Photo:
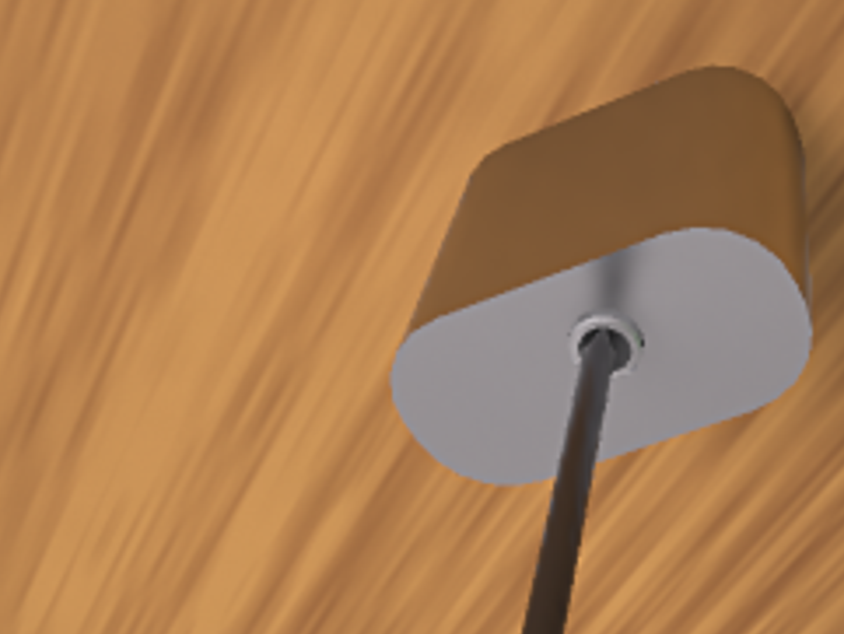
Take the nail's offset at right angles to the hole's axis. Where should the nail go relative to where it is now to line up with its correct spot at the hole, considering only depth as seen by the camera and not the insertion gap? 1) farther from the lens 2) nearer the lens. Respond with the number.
1
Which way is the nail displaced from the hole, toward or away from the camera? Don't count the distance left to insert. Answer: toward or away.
toward
